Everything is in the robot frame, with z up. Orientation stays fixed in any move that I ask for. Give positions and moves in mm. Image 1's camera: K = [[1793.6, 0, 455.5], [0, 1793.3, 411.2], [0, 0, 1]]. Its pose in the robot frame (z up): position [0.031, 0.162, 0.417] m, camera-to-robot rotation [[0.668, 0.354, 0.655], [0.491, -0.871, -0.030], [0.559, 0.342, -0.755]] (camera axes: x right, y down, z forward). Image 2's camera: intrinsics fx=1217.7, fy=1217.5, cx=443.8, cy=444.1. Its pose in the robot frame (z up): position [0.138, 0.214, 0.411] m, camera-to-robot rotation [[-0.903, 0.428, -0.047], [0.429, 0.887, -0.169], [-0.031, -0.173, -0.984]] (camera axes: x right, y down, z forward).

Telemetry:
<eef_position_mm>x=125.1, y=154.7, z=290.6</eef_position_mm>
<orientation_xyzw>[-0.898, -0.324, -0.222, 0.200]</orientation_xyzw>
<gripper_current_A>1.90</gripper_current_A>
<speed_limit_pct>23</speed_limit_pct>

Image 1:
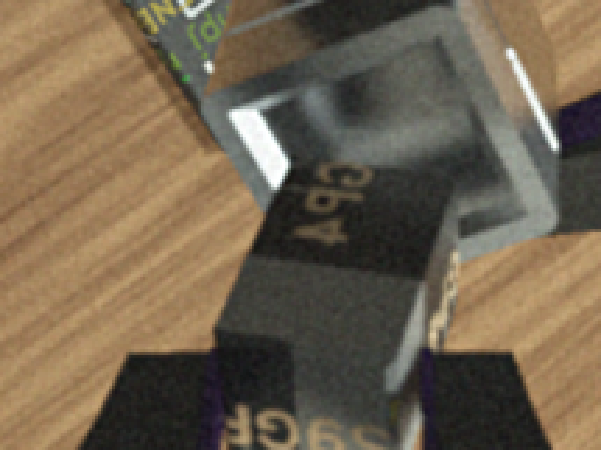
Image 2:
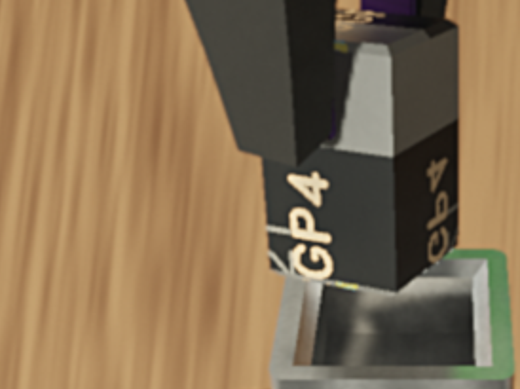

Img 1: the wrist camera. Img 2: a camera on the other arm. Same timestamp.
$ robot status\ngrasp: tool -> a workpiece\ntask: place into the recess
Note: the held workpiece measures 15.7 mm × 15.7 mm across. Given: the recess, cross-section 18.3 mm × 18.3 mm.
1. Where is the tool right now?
x=125.1, y=154.7, z=290.6
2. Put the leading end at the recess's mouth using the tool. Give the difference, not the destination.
x=-0.8, y=5.3, z=-3.1
